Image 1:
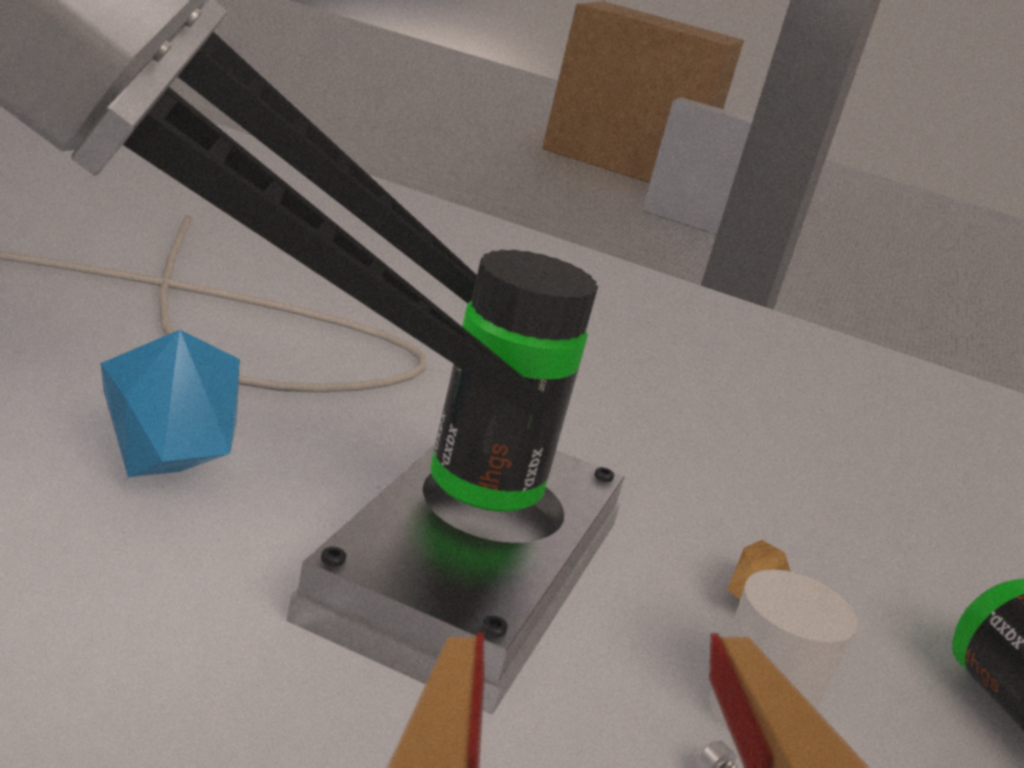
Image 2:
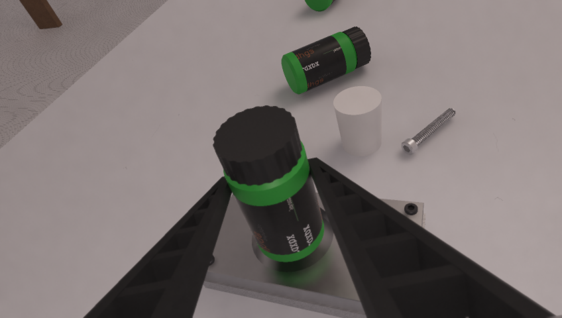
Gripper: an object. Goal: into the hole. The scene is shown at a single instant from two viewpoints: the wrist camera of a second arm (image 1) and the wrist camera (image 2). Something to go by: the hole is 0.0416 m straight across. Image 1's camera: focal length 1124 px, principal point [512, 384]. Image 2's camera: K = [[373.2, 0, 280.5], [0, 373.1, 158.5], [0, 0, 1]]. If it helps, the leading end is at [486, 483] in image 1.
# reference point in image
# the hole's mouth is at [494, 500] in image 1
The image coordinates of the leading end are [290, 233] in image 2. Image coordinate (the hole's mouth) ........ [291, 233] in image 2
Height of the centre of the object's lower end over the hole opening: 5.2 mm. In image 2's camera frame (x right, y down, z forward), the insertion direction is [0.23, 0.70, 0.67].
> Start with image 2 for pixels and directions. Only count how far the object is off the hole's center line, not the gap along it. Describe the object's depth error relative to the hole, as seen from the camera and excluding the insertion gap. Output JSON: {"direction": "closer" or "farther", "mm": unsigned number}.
{"direction": "closer", "mm": 3.4}
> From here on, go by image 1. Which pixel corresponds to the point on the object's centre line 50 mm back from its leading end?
[526, 323]
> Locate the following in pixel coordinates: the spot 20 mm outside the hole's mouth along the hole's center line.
[509, 440]
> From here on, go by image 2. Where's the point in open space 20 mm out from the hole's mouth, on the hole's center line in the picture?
[282, 209]
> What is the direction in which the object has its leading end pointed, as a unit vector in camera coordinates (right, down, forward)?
[0.23, 0.71, 0.67]
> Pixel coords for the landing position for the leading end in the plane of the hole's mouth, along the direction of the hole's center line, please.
[292, 239]
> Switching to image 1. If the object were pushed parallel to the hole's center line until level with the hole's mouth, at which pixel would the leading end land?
[482, 498]
